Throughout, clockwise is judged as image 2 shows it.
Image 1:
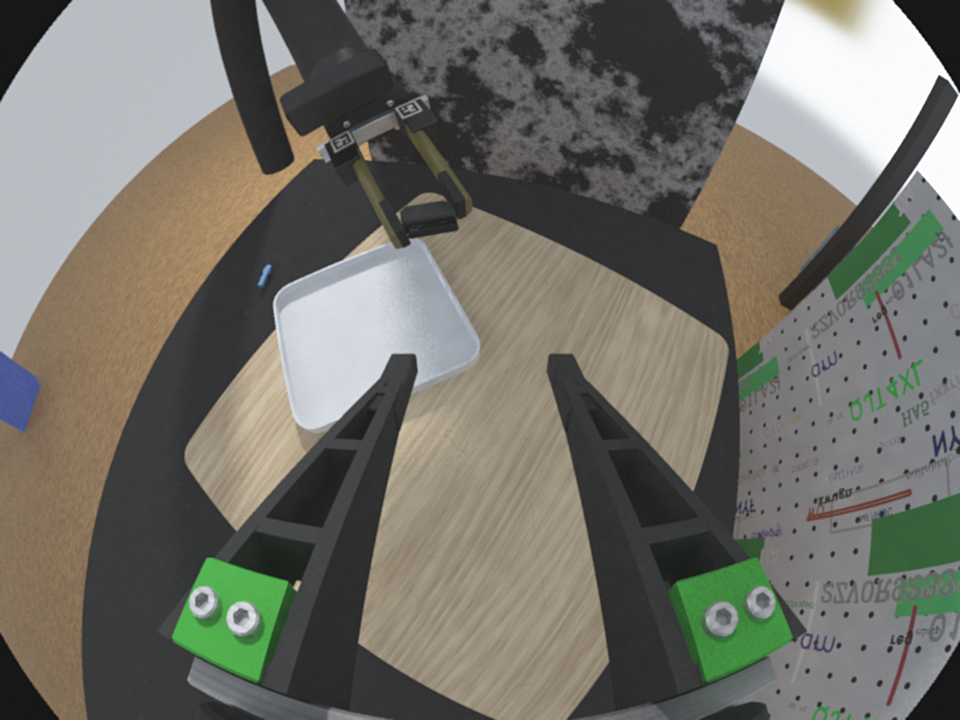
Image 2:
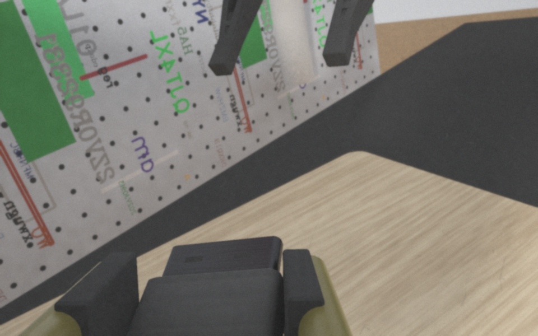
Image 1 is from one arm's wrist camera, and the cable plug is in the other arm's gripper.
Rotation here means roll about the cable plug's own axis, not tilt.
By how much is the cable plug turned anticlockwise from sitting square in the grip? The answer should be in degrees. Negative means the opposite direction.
16
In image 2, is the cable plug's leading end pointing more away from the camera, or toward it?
away
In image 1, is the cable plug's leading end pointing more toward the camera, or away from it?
toward
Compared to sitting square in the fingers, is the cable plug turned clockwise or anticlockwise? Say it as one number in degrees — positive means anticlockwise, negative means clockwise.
16
